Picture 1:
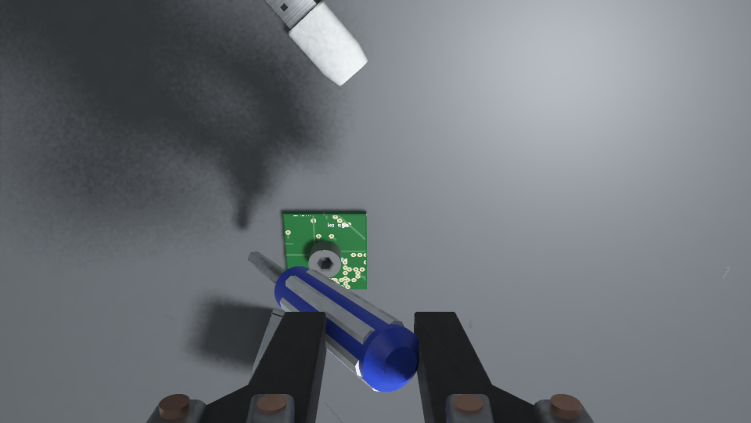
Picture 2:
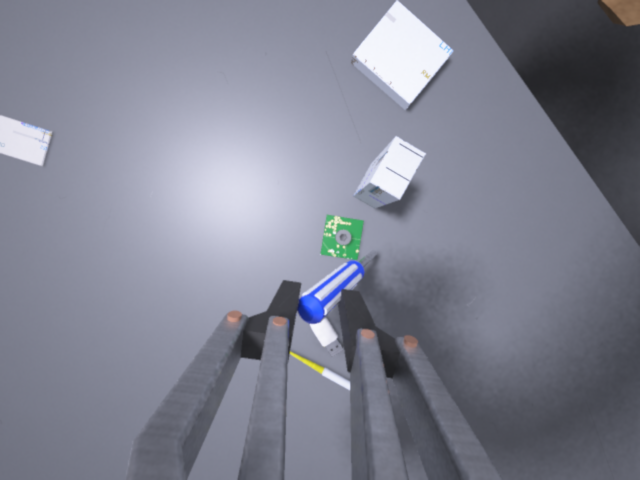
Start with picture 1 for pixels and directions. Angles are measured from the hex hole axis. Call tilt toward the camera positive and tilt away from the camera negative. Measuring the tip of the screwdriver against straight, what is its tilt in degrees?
-24°

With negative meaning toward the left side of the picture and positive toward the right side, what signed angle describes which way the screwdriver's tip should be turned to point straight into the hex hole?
+22°

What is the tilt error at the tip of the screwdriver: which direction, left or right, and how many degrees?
Left, 22°

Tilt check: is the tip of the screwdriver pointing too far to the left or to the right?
left

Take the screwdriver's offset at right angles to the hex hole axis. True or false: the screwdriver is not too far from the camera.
True

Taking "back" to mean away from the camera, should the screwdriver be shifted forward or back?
back

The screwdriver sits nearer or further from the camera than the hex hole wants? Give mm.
Nearer, 1.6 mm.

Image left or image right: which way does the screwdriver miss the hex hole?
Image left

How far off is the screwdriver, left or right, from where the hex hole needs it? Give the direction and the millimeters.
25.7 mm left
